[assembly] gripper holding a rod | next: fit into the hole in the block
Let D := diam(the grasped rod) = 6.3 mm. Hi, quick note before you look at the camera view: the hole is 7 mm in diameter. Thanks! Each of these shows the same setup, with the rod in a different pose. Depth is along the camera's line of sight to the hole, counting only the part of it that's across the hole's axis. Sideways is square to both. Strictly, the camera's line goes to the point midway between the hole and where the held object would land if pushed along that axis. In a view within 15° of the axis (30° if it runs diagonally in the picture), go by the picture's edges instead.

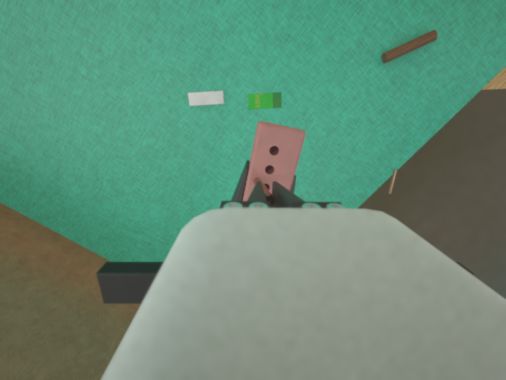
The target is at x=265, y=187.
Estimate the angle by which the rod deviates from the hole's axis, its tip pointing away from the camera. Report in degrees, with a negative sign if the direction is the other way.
4
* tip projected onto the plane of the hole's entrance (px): x=257, y=180
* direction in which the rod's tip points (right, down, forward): [-0.11, -0.26, 0.96]
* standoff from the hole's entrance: 1.9 mm

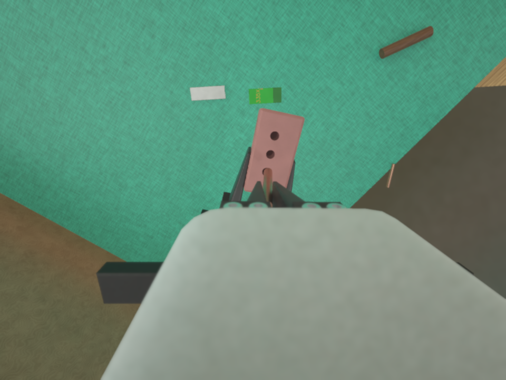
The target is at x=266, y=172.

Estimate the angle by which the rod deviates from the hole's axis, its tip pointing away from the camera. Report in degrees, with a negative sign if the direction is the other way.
-5
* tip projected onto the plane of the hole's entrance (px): x=266, y=167
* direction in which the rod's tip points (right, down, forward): [0.08, -0.45, 0.89]

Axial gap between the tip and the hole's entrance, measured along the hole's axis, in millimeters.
Unclear at this size: about 9 to 29 mm. A closer look would settle it.

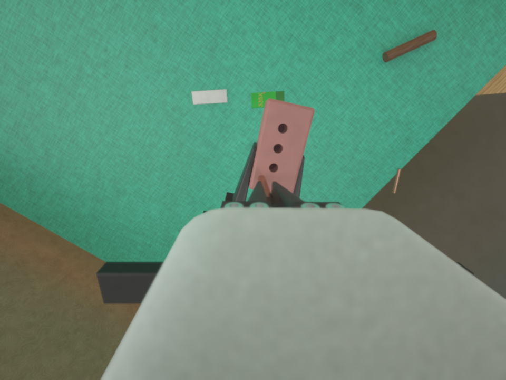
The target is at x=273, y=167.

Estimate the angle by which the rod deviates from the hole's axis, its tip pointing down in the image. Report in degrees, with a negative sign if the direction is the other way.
-1
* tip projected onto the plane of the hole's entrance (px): x=261, y=178
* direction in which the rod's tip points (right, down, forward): [-0.03, -0.30, 0.95]

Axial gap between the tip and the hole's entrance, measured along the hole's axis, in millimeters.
Unclear from nearly end-on: about 0 to 15 mm. A look from the side would help.

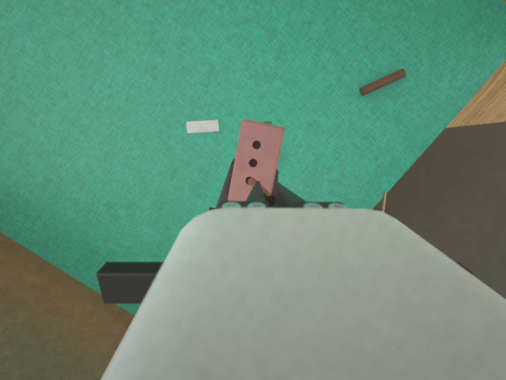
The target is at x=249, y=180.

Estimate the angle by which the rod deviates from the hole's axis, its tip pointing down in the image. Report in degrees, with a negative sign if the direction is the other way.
-6
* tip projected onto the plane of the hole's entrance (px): x=251, y=179
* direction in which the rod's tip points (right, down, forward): [-0.21, -0.25, 0.95]

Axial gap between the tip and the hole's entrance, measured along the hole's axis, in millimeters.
Unclear from nearly end-on: about 8 to 28 mm. A look from the side would help.

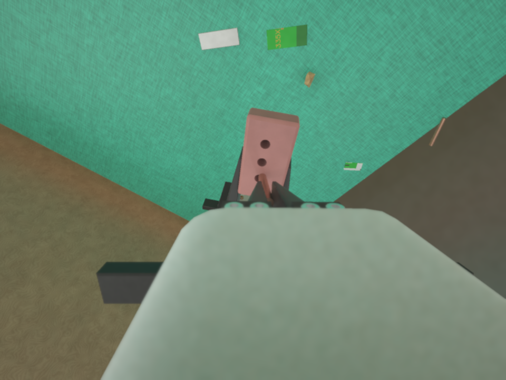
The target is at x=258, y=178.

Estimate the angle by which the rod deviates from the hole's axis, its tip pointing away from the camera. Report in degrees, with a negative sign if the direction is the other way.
19
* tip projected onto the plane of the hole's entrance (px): x=262, y=175
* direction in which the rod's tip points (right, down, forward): [-0.02, -0.34, 0.94]
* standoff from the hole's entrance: 2.5 mm

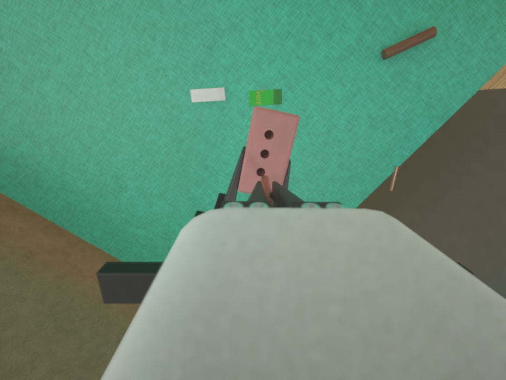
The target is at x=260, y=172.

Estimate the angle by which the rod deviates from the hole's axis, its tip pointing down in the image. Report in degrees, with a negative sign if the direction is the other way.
1
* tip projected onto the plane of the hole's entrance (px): x=264, y=175
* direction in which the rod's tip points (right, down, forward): [0.02, -0.30, 0.95]

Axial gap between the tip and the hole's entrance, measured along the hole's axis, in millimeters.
Unclear from nearly end-on: about 4 to 23 mm. A look from the side would help.

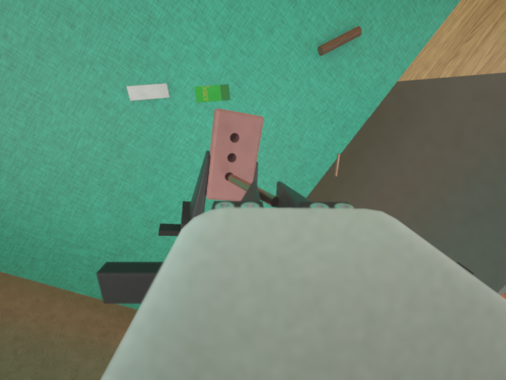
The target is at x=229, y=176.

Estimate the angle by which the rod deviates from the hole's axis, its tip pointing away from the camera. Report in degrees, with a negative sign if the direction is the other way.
-9
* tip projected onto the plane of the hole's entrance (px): x=230, y=175
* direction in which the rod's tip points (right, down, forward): [-0.55, -0.30, 0.78]
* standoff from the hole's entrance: 8.7 mm

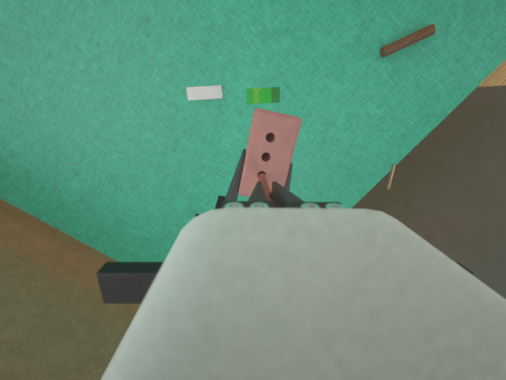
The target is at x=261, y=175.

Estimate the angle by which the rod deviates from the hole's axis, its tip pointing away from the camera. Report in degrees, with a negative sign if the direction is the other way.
0
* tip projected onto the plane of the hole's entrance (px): x=261, y=175
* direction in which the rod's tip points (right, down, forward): [-0.02, -0.34, 0.94]

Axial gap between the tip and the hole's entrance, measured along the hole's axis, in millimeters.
Unclear at this size: about 0 to 18 mm. A closer look would settle it.
